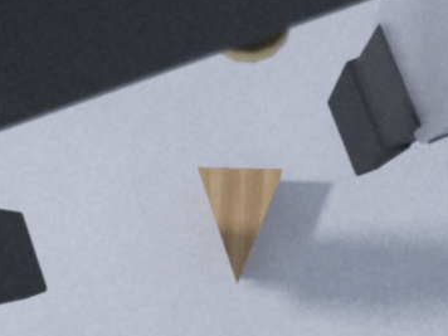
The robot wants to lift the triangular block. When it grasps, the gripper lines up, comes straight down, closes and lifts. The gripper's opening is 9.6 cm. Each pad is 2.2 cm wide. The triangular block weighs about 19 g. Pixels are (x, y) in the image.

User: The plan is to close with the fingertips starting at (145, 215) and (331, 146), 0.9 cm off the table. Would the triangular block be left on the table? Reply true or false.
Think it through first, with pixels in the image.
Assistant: Way in: clear.
The fingers overlap it by 2.6 cm from their tips.
Width at the pads: 3.4 cm
Once gripped, the pads press on it head-on.
Weight: about 19 g
Center of mass: (240, 209), 1.3 cm horizontally from the middle of where it's gripped
The pads can hold that.
Answer: false
